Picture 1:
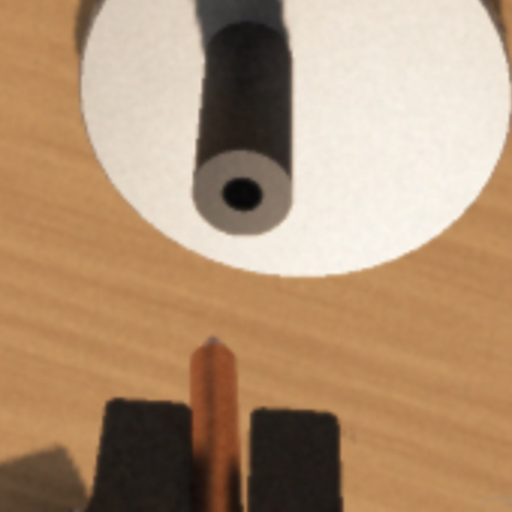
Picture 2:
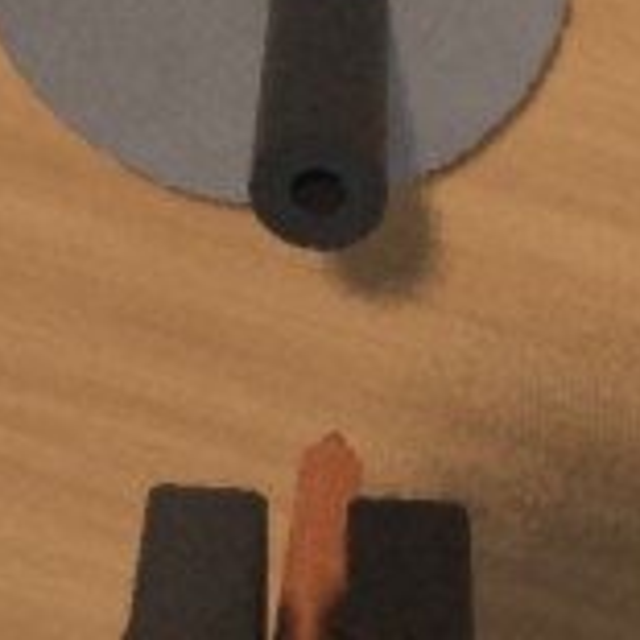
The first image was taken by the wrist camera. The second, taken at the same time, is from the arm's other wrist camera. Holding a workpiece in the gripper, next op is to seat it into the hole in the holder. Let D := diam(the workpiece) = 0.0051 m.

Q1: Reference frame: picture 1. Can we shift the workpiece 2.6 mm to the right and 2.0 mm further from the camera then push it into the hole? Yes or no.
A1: No. Swing the workpiece's tail end 4° to the left, pivoting on its tip. Then make that move, and guide it straight in.

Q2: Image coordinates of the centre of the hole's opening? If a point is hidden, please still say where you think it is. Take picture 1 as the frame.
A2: [242, 194]

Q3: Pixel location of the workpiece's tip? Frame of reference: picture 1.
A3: [212, 340]

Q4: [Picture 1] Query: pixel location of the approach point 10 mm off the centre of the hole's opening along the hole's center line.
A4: [239, 249]

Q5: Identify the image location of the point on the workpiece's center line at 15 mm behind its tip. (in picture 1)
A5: [215, 457]

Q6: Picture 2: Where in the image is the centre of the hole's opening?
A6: [318, 192]

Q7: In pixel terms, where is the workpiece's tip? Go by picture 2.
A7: [335, 437]

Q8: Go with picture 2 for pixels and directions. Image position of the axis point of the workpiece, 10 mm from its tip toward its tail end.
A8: [321, 540]

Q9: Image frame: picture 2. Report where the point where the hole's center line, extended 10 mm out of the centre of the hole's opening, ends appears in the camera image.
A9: [313, 267]

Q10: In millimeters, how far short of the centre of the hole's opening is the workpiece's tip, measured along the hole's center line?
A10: 26.6 mm

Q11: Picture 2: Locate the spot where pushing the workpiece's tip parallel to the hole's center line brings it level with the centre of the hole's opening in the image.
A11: [344, 212]

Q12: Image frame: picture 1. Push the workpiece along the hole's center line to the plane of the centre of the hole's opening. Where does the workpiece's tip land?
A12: [223, 179]
